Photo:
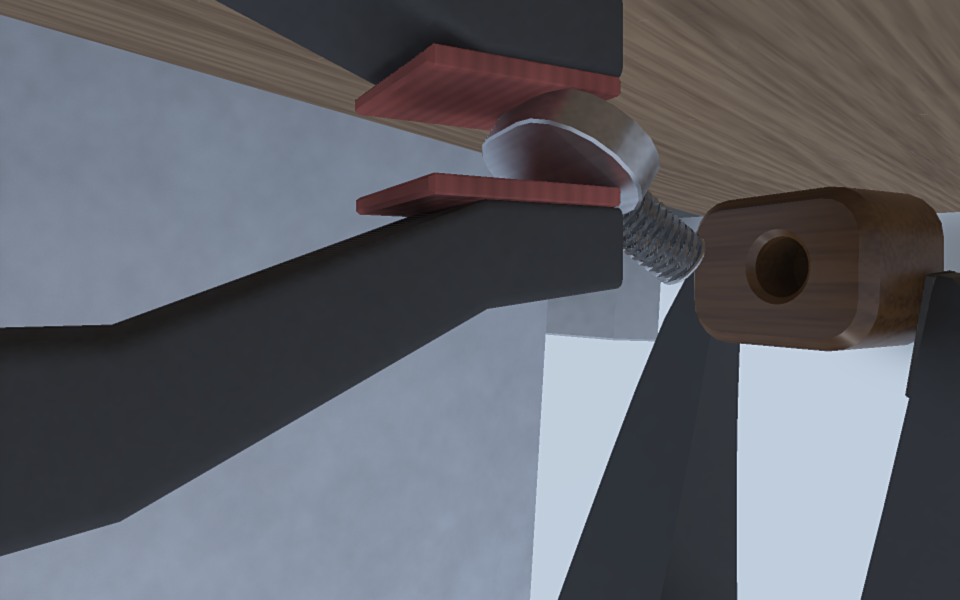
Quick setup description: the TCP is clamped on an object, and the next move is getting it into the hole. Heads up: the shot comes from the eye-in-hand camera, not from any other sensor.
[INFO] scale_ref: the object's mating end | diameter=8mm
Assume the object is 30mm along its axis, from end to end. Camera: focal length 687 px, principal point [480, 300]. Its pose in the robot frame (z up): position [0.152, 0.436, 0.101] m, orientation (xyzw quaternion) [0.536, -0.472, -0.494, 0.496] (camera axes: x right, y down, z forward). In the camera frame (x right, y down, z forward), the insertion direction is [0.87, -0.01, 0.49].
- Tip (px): [683, 261]
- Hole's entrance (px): [776, 266]
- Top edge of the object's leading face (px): [697, 238]
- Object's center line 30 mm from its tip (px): [512, 118]
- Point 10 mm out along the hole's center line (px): [725, 266]
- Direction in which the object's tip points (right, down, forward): [0.77, 0.55, 0.33]
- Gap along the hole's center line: 14 mm
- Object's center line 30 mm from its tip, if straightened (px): [487, 258]
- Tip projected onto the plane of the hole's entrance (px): [755, 262]
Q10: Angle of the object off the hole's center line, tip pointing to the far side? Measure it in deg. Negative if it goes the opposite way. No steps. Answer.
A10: -8
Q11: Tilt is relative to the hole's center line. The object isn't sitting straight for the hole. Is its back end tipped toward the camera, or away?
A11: Away
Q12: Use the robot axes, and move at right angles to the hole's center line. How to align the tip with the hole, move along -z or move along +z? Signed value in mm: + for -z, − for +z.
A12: -1
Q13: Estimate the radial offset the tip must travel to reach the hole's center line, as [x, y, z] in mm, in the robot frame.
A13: [3.1, -1.5, 0.7]
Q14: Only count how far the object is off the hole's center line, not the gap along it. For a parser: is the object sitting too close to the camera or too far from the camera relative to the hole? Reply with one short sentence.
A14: It is too far from the camera.
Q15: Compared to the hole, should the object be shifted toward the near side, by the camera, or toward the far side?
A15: Toward the near side, 4 mm.
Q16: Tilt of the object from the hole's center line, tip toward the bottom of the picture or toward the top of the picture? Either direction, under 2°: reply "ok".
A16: Down
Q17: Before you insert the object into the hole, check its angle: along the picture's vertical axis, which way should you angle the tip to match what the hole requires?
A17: Up
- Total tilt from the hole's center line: 34°
